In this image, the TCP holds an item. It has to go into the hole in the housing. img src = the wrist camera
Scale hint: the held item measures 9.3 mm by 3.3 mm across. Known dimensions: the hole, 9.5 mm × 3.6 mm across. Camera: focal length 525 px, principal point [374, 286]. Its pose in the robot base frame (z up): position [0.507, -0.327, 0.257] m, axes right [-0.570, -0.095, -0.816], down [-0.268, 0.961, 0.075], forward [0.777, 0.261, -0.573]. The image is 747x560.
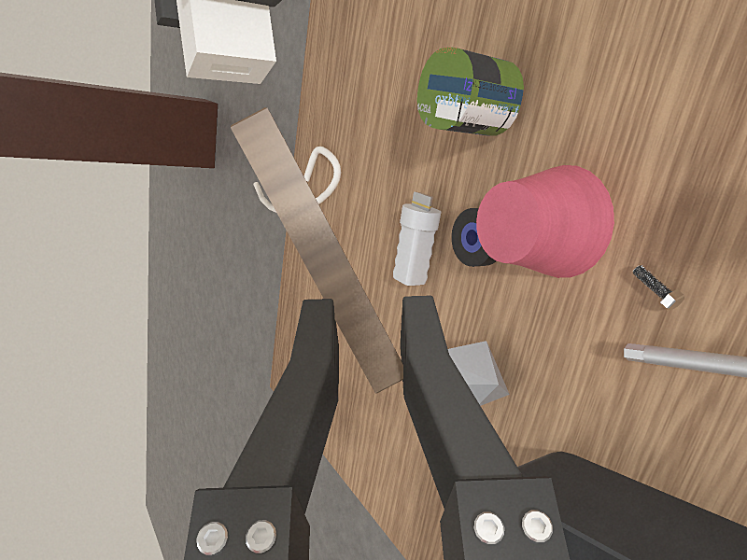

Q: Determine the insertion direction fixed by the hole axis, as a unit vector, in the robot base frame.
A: [0.37, -0.93, 0.02]
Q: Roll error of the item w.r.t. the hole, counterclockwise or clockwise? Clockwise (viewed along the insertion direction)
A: counterclockwise
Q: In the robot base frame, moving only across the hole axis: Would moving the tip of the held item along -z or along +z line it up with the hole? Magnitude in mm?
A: 0.7 mm -z
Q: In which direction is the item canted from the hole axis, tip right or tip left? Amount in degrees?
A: 21° left
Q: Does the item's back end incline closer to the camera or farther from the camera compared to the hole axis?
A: farther
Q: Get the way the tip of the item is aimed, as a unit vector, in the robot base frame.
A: [0.36, -0.84, 0.40]
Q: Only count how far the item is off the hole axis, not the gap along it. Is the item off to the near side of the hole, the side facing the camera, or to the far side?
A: near
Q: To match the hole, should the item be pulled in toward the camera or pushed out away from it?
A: Pushed out
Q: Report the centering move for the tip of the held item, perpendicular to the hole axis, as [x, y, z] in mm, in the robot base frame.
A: [7.4, 2.9, -0.7]
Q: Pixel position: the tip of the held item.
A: [249, 117]
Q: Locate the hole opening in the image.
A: [231, 69]
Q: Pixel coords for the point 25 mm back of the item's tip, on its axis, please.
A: [302, 217]
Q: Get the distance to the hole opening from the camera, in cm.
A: 13.9 cm
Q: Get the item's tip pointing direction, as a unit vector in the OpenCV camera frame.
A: [-0.46, -0.87, -0.17]
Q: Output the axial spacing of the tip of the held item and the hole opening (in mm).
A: 14.8
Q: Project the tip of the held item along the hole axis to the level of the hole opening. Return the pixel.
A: [240, 53]
